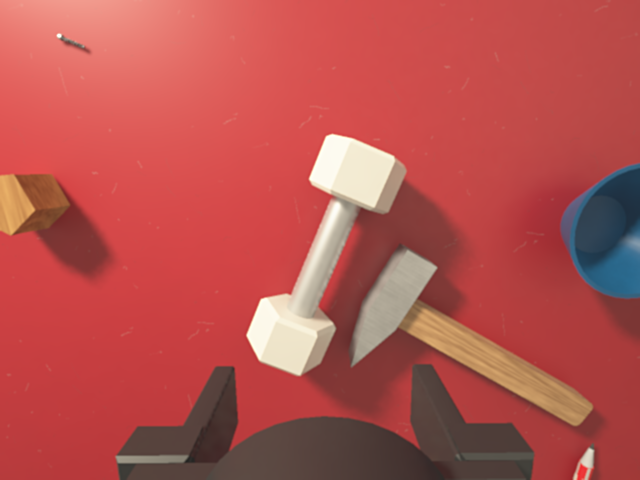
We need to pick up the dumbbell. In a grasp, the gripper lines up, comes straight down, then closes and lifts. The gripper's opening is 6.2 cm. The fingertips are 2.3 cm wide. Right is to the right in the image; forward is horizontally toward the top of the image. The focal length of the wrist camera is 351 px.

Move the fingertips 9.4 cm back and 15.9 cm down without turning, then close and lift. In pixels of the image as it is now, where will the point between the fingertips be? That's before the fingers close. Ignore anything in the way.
[321, 376]

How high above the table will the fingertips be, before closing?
3.1 cm

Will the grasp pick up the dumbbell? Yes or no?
No
